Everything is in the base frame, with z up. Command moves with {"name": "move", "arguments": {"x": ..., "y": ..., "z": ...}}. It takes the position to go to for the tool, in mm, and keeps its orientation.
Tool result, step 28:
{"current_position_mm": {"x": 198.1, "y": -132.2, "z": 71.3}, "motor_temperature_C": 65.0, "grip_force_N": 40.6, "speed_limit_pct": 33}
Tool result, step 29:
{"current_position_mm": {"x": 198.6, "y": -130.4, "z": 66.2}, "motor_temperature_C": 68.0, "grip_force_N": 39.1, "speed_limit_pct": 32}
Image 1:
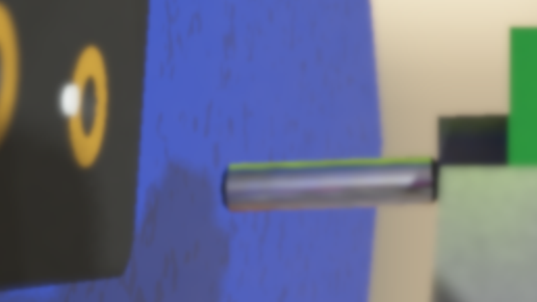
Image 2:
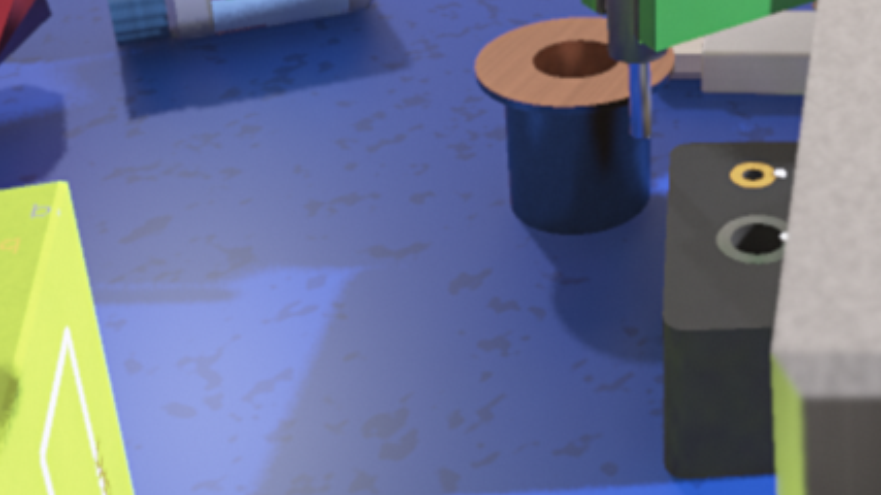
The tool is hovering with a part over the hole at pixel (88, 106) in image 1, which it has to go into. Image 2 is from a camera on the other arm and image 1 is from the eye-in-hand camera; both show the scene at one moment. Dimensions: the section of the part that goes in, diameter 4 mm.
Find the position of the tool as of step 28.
{"x": 198.1, "y": -132.2, "z": 71.3}
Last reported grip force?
39.1 N
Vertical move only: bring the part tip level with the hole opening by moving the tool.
{"name": "move", "arguments": {"x": 198.6, "y": -130.4, "z": 60.3}}
